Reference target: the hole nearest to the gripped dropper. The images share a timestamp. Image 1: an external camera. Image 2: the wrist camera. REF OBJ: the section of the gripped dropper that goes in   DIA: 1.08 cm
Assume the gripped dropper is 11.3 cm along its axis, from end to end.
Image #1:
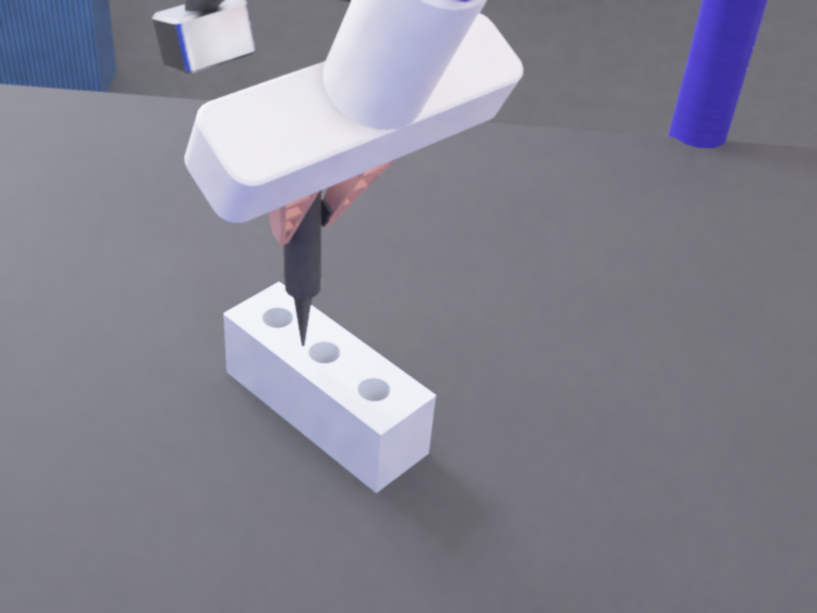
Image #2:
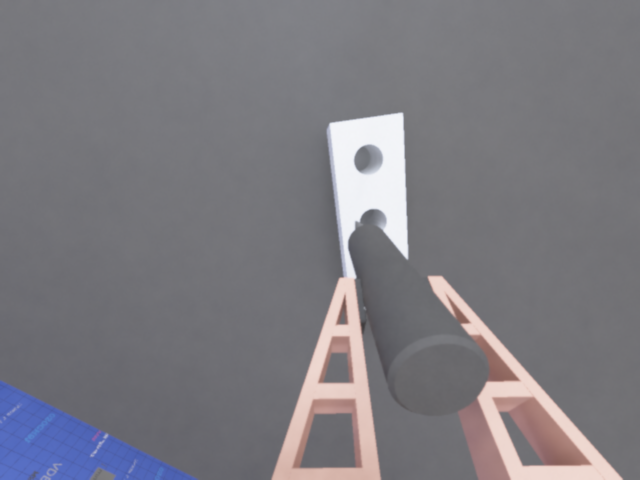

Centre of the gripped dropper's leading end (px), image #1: x=303, y=345
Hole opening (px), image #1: x=324, y=352
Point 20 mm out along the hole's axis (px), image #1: x=325, y=324
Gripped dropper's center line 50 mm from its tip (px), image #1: x=302, y=270
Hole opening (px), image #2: x=373, y=222
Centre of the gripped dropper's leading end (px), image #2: x=356, y=222
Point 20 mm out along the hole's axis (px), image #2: x=380, y=231
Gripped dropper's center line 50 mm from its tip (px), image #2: x=372, y=253
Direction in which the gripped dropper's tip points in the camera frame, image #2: [0.00, -0.31, 0.95]
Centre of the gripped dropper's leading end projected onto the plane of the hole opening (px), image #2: x=353, y=218
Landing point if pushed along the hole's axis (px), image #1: x=302, y=358

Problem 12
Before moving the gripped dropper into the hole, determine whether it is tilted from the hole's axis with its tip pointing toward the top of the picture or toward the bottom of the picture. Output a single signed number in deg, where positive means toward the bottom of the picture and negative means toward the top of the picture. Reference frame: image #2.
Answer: 0

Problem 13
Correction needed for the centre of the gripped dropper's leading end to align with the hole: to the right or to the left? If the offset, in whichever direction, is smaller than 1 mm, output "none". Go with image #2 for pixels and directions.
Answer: Right

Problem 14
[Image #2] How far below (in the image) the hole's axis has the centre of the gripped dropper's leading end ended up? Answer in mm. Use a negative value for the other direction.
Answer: -2.4

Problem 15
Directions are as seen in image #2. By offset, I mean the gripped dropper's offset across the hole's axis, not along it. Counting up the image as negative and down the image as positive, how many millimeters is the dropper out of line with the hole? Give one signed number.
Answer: -2.4 mm

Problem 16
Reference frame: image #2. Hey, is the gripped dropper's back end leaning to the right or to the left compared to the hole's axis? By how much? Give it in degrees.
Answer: Left, 1°

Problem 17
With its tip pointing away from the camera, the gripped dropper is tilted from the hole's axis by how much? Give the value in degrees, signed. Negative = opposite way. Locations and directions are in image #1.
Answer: 1
